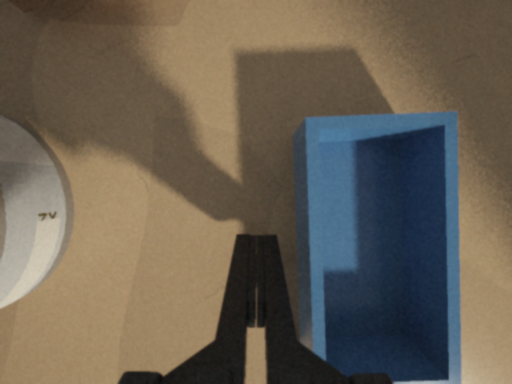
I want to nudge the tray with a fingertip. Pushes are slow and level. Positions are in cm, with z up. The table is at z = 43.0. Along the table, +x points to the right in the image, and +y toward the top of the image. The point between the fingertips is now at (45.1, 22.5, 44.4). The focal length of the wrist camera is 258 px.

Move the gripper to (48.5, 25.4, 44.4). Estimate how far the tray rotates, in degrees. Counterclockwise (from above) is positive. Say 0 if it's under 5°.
-28

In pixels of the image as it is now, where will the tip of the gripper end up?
(346, 169)

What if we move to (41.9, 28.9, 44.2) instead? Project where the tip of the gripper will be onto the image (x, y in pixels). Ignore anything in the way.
(170, 78)

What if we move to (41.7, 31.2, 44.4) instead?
(161, 10)

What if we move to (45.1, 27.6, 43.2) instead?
(256, 117)

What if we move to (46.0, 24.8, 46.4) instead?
(286, 187)

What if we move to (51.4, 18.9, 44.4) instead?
(421, 342)

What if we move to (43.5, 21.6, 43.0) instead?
(219, 260)
